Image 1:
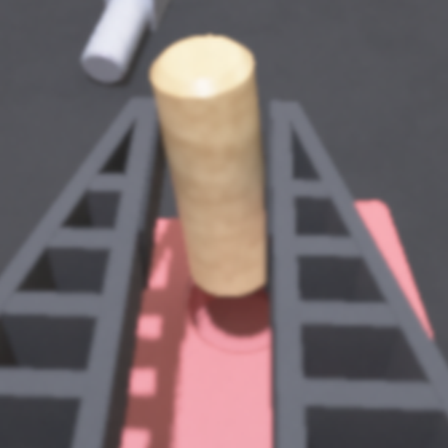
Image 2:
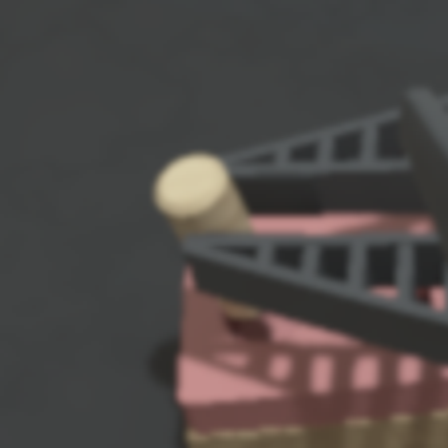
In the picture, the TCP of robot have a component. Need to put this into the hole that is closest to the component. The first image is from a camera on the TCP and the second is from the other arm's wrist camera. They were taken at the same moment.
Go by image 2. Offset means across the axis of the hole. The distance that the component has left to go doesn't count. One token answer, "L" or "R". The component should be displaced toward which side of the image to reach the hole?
R

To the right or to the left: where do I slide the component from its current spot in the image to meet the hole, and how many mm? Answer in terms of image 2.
To the right, 2 mm

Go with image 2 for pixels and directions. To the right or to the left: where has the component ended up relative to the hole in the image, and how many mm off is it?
To the left, 2 mm

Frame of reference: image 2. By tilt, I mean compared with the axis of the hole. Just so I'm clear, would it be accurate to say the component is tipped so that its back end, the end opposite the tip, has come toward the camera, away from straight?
Yes

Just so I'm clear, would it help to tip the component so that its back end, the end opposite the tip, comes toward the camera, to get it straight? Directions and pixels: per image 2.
No

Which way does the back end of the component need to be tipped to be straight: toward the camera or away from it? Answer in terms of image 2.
The back end needs to be tipped away from the camera.

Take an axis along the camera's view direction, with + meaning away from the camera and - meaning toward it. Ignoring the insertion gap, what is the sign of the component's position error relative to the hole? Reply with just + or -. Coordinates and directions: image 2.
-

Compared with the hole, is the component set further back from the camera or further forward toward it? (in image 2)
Further forward

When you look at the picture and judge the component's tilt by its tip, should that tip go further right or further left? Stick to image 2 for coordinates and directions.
The tip should go further left.
